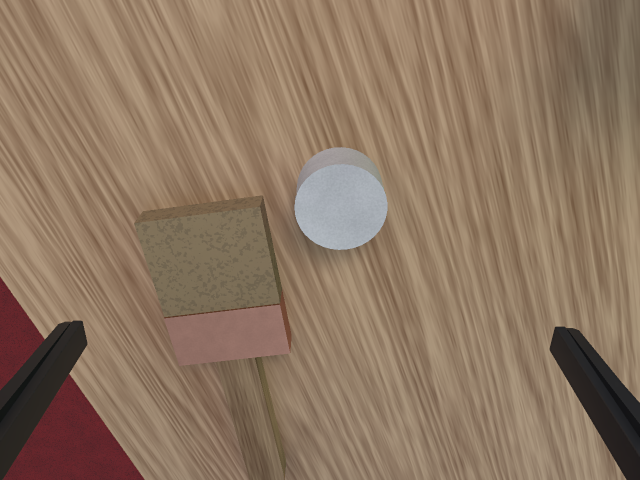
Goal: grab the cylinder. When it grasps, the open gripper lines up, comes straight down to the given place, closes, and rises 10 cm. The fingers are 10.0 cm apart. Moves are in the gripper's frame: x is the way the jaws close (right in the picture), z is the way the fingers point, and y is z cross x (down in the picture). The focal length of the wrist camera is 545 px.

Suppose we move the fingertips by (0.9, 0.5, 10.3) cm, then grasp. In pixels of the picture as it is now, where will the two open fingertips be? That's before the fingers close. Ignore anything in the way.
(214, 185) and (471, 188)

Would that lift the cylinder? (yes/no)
yes
